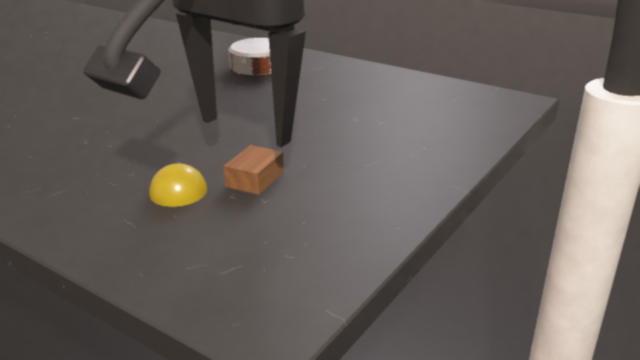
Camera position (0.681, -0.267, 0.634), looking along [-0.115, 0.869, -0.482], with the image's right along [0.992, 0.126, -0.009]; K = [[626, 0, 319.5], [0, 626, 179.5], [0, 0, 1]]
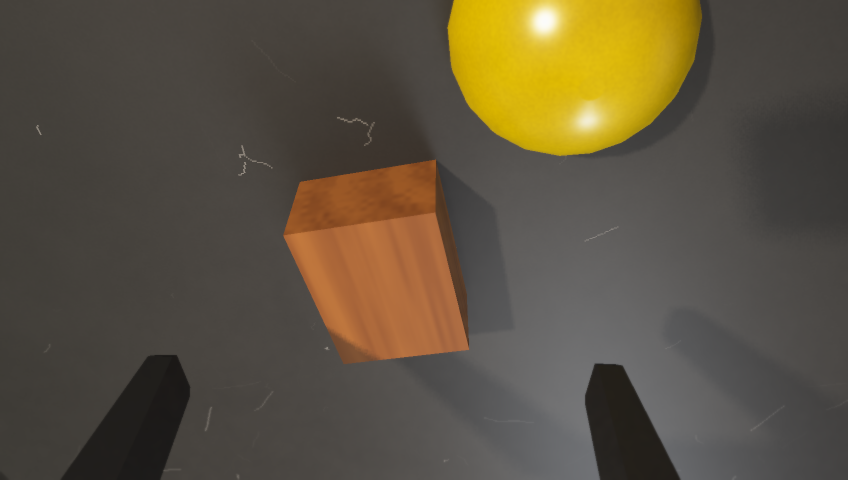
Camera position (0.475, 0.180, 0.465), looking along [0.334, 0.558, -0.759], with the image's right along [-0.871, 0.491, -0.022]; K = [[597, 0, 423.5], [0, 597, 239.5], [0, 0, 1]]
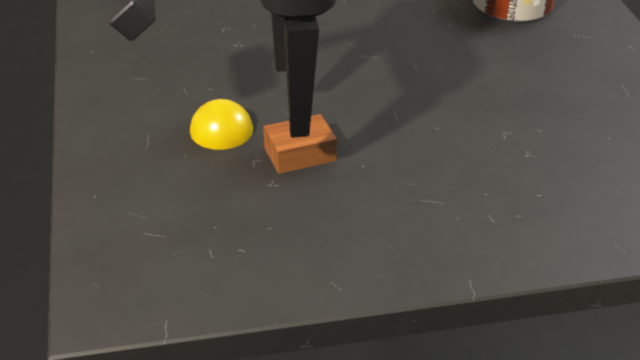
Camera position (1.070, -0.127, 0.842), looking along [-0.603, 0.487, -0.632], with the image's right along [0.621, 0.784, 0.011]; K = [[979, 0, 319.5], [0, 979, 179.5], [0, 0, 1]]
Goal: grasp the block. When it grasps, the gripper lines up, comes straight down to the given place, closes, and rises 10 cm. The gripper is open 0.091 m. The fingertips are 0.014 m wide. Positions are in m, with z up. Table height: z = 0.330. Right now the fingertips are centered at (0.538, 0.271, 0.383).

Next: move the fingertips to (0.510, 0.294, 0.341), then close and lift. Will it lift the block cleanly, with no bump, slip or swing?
No
